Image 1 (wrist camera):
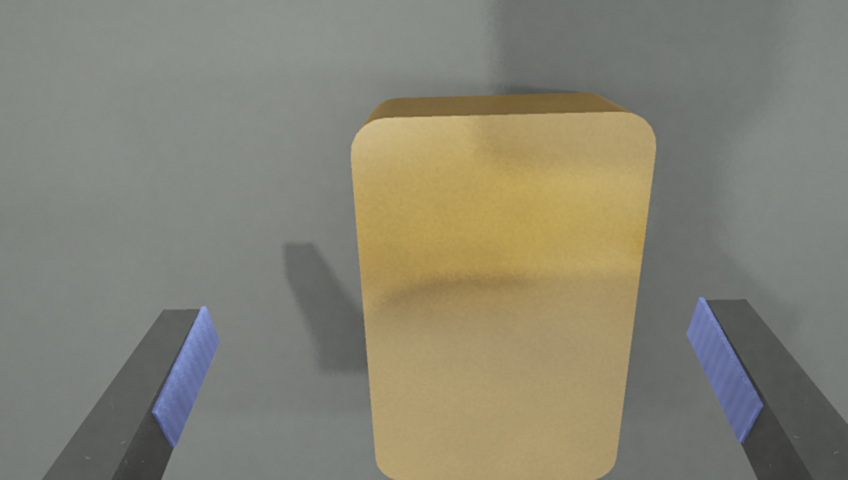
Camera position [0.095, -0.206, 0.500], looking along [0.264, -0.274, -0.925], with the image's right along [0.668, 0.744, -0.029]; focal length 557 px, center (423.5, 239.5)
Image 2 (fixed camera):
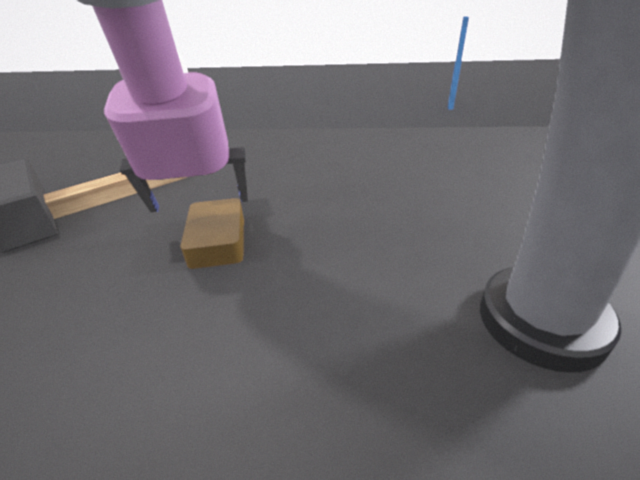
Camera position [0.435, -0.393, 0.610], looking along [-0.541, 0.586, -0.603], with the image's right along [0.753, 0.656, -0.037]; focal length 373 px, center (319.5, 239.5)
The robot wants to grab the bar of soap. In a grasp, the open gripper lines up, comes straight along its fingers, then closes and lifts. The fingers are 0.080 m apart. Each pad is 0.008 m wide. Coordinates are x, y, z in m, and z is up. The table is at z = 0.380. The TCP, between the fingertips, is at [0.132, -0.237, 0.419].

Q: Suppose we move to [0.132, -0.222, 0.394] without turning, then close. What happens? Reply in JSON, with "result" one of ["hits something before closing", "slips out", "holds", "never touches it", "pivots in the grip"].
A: {"result": "holds"}

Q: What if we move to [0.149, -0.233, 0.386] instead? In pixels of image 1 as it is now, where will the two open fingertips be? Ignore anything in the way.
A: [334, 288] and [685, 281]

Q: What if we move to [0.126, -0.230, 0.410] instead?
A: [233, 254] and [687, 244]
